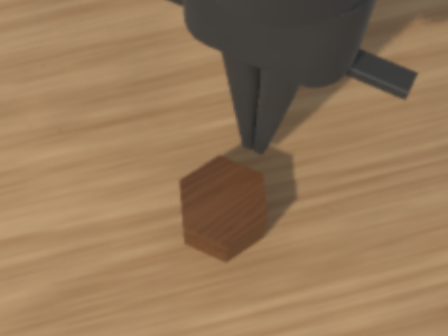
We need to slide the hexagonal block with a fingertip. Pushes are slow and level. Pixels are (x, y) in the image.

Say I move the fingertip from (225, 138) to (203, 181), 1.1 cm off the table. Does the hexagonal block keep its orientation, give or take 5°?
No.
